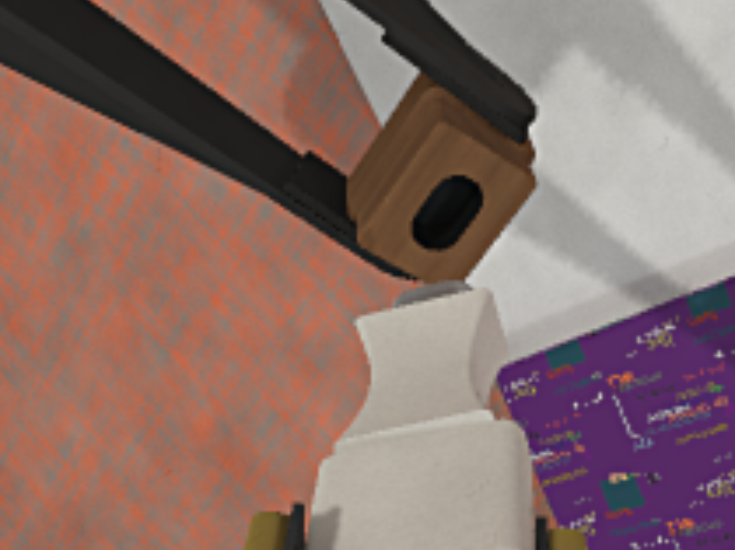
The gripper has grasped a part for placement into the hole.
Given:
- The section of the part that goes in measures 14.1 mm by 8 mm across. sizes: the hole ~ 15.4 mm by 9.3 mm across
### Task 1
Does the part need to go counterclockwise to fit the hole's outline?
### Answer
Yes
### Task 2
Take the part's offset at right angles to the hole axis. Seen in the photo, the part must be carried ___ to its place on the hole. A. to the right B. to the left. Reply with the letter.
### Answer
A
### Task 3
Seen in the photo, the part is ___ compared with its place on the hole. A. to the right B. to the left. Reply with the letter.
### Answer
B
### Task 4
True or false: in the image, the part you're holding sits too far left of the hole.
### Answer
True
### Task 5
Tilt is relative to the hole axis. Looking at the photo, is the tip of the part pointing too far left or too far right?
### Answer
It's pointing too far right.
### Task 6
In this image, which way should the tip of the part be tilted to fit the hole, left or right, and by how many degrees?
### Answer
Left, 6 degrees
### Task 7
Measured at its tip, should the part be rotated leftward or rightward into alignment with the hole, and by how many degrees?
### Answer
Leftward, 6°
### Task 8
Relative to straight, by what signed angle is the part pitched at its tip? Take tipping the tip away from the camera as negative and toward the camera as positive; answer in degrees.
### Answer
-2°
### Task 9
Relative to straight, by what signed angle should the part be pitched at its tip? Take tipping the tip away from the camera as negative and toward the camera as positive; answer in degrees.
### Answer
+2°
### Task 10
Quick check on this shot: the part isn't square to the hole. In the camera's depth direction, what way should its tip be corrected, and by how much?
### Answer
Toward the camera, 2°
